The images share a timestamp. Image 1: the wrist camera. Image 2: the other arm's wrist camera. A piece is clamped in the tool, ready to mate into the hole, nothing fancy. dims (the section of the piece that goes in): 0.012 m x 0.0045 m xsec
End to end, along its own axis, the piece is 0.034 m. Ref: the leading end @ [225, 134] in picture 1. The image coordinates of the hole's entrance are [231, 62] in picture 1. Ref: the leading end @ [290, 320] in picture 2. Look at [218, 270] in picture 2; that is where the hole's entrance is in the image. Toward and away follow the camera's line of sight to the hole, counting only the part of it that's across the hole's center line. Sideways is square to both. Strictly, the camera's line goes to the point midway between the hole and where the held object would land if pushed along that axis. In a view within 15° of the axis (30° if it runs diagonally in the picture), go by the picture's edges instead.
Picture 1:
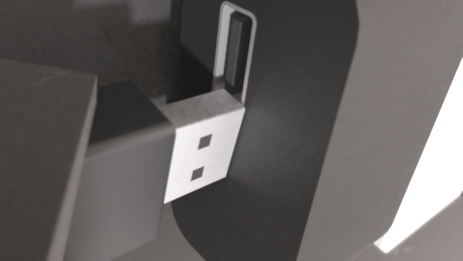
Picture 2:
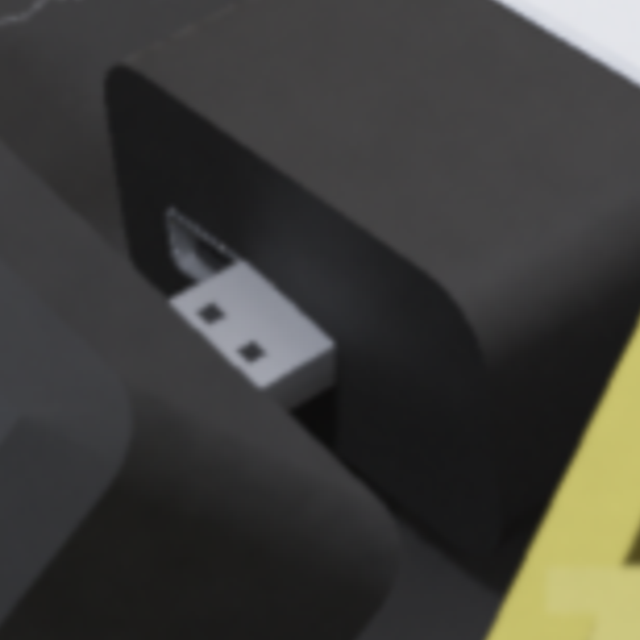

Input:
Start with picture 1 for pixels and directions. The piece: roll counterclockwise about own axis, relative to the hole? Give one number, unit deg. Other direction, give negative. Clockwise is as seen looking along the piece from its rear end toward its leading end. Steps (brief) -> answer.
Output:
Across its leading end, its midline runs from [214, 124] to [236, 144]
Matched to the hole, that would run from [214, 126] to [236, 142]
So it's rolled about 8° clockwise
So: -8

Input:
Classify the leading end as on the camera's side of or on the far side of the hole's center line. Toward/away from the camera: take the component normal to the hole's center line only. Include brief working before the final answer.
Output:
Picture 1: leading end at [225, 134], hole at [231, 62]
Picture 2: leading end at [290, 320], hole at [218, 270]
Let g be the gap along the axis, d the offset away from picture 1's camera, and s the offset downward in picture 1
s ≈ 8.4 mm
In picture 1 it looks 3.0 mm out along the axis: 0.77 g + 0.63 d - 0.06 s = 3.0
In picture 2 it looks 6.1 mm across the axis (down is positive): 1.0 d + 0.1 s = 6.1
Solving: g = 0.2 mm, d = 5.3 mm
So: Far side

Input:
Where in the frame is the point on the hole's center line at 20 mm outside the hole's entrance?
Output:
[71, 101]

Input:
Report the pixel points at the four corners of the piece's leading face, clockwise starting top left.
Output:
[224, 87], [247, 107], [226, 177], [206, 157]

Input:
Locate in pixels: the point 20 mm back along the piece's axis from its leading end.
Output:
[79, 186]

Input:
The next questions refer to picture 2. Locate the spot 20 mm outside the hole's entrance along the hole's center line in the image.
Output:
[10, 387]

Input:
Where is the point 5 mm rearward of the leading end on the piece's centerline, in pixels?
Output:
[238, 349]

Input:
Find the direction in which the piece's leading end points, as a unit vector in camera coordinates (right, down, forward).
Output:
[0.74, -0.36, 0.57]

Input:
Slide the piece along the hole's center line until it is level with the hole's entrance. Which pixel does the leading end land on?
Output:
[291, 319]

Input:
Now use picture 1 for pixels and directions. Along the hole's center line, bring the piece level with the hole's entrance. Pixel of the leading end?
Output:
[226, 133]

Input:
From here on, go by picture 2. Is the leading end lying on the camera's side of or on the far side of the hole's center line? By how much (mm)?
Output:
Camera's side, 7.7 mm

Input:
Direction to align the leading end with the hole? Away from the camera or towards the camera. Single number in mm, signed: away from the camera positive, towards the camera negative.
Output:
7.7
